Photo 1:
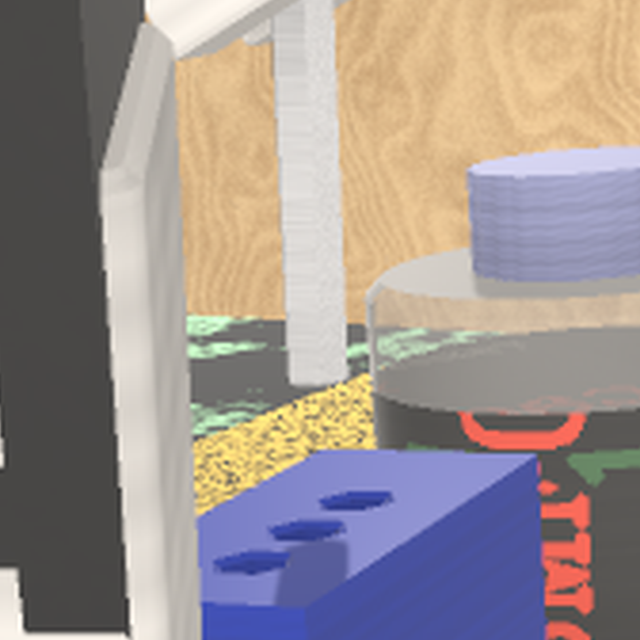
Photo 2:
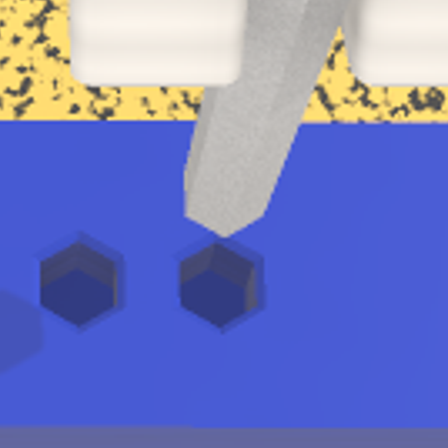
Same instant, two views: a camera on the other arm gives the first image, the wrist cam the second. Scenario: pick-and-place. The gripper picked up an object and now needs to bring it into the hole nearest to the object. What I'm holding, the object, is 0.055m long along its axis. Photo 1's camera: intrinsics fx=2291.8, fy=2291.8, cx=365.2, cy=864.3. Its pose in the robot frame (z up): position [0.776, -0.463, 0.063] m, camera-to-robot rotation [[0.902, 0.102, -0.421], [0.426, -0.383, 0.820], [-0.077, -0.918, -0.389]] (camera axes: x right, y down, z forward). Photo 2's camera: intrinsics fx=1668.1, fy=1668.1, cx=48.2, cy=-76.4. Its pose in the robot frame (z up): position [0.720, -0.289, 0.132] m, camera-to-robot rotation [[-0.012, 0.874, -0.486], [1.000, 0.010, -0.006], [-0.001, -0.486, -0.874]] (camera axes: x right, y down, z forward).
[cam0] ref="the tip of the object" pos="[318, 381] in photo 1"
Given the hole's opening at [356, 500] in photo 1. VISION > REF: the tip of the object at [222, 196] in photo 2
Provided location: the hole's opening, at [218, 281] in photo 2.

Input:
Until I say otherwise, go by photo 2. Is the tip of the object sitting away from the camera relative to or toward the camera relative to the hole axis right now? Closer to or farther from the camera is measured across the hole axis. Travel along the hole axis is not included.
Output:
Away

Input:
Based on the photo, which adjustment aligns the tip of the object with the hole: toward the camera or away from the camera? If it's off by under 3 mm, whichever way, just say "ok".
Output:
ok

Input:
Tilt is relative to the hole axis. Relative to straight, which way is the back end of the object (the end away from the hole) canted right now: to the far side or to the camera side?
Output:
Camera side

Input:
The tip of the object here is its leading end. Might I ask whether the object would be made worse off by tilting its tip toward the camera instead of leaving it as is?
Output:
No

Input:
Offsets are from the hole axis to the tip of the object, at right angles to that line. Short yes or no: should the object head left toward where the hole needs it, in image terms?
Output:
No
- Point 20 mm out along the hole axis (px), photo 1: [338, 279]
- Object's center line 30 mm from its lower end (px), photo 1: [302, 28]
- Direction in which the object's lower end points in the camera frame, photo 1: [0.04, 0.91, 0.40]
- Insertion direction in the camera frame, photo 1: [0.08, 0.92, 0.39]
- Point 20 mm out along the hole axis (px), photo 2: [246, 186]
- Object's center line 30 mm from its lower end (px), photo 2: [277, 23]
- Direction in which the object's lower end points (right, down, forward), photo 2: [0.00, 0.45, 0.89]
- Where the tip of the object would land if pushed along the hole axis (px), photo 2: [209, 247]
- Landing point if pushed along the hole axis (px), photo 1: [328, 501]

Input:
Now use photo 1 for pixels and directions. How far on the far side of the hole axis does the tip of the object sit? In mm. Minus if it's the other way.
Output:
0.7

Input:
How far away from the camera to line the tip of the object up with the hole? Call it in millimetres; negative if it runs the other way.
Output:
-0.7
